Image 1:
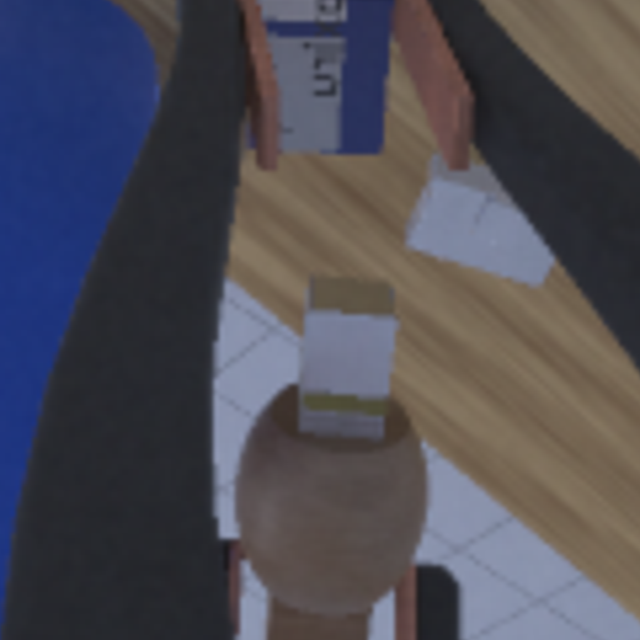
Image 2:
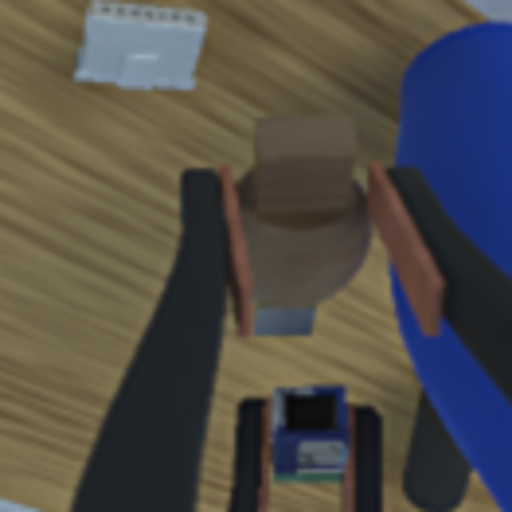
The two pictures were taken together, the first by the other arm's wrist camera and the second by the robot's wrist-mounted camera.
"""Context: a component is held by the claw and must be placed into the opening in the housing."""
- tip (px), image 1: (352, 295)
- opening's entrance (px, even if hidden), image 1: (312, 125)
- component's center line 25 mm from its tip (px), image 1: (333, 465)
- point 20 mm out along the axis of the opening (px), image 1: (304, 280)
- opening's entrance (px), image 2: (310, 412)
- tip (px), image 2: (280, 318)
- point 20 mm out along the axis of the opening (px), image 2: (316, 368)
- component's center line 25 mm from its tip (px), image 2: (290, 249)
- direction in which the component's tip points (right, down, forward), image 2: [0.06, 0.53, 0.85]
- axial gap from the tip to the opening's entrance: 26.8 mm
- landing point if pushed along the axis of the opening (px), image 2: (277, 381)
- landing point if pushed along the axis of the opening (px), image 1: (366, 96)
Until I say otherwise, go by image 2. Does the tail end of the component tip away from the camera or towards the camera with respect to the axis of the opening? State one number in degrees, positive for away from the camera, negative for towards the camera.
-1
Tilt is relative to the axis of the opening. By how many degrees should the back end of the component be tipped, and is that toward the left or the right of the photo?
2°, toward the left.
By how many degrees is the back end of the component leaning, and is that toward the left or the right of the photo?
2°, toward the right.
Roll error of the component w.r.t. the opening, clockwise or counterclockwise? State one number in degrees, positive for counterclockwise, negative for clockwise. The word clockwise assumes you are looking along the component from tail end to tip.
1
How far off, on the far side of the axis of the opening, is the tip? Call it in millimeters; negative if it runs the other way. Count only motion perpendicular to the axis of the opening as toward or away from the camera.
5.5
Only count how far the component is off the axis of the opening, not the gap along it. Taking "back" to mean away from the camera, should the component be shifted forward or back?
forward
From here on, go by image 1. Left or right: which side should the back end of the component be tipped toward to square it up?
Right
